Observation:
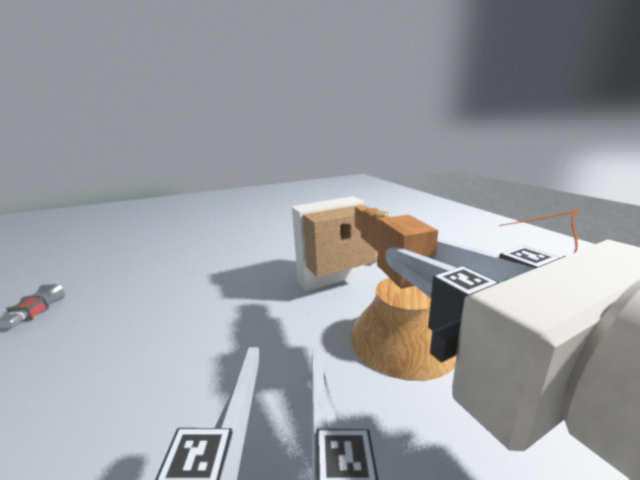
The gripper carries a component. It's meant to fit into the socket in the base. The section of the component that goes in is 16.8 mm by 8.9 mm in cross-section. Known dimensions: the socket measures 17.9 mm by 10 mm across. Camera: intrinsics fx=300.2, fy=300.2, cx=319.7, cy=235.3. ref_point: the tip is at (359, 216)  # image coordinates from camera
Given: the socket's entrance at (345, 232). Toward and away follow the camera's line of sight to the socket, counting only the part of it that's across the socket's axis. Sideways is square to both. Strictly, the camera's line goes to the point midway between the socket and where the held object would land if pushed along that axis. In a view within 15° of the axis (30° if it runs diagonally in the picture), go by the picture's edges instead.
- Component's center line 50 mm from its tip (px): (391, 239)

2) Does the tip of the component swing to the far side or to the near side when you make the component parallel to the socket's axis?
Near side

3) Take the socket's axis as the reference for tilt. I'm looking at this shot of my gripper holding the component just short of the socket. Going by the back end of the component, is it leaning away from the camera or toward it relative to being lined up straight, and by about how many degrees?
Toward the camera, 6°

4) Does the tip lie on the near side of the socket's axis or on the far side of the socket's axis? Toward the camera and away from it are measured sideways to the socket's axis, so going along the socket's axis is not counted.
Near side

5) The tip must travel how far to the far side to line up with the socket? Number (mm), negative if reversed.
15
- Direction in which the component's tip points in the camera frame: [-0.29, -0.36, 0.89]
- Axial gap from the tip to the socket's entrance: 26 mm

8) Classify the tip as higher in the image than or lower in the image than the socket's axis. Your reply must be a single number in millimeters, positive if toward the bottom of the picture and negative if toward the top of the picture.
-17
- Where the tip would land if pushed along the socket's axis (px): (343, 208)
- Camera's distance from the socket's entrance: 26.7 cm

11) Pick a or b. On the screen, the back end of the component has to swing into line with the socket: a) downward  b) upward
b

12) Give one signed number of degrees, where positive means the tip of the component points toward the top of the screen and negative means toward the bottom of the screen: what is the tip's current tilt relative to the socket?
6
